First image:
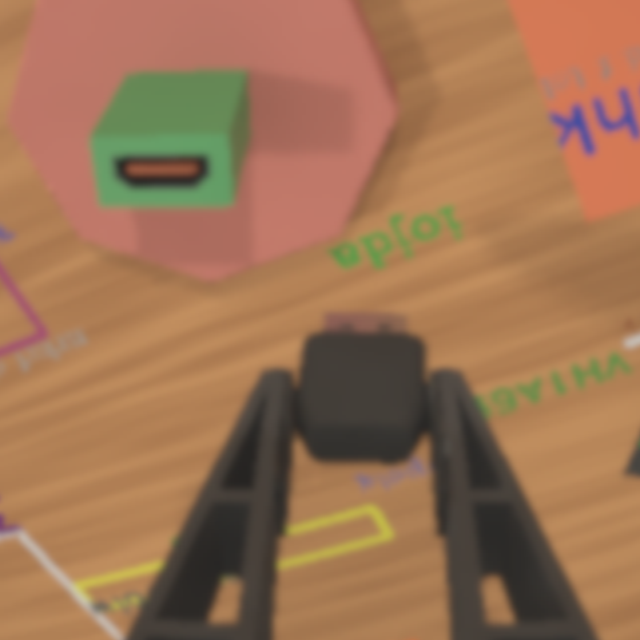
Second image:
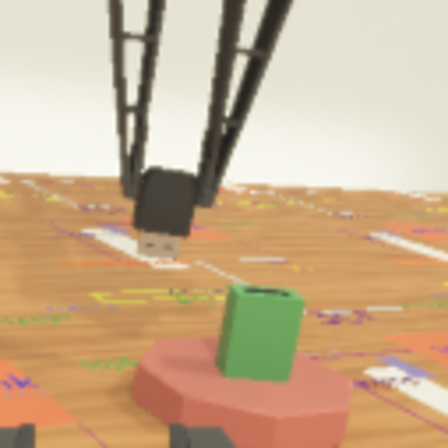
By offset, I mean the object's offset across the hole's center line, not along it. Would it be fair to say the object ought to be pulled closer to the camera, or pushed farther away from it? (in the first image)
pulled

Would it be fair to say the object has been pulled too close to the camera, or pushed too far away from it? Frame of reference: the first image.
pushed

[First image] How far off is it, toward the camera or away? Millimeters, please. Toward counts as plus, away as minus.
-21.9 mm

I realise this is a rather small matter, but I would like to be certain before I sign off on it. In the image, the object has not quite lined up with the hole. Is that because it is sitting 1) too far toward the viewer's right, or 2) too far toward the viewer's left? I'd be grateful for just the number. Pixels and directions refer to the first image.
1

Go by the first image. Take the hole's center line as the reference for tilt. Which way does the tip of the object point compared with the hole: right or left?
Right

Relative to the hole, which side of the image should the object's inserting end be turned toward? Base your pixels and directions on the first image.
Left
